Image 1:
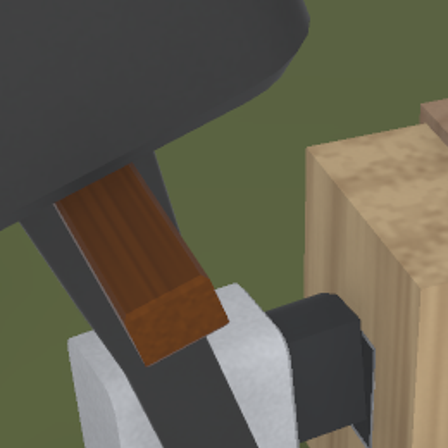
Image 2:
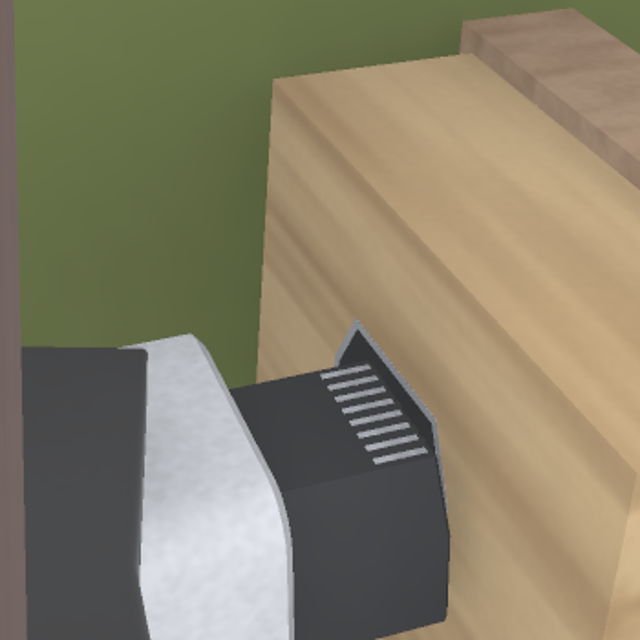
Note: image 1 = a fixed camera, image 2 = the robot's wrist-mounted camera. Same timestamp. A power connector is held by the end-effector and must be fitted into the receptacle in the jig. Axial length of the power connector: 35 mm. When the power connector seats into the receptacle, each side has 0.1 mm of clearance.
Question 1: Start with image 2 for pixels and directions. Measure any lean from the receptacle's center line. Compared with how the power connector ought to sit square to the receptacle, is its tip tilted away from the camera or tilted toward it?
Toward it
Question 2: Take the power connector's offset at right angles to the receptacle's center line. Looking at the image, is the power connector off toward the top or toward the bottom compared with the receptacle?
It's off toward the bottom of the image.
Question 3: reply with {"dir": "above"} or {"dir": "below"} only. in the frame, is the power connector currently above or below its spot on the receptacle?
{"dir": "below"}
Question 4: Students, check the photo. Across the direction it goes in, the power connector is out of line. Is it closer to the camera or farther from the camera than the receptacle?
Closer
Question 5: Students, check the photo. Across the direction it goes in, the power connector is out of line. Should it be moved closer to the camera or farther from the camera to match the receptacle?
Farther
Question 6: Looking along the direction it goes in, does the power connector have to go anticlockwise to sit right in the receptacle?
No
